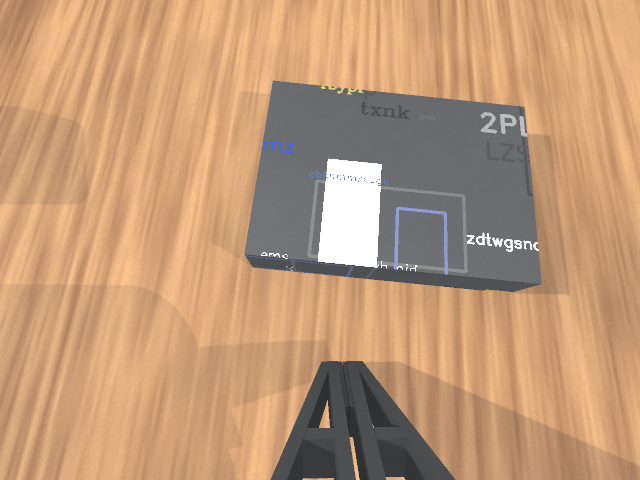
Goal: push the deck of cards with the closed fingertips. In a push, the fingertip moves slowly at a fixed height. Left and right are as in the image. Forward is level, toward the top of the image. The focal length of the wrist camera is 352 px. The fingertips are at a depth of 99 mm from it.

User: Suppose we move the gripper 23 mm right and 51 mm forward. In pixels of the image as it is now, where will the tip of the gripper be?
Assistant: (408, 208)

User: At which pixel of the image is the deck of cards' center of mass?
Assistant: (390, 186)

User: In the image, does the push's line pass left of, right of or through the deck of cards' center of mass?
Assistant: Right of it

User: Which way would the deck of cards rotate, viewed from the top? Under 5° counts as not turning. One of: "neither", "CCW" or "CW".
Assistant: CCW
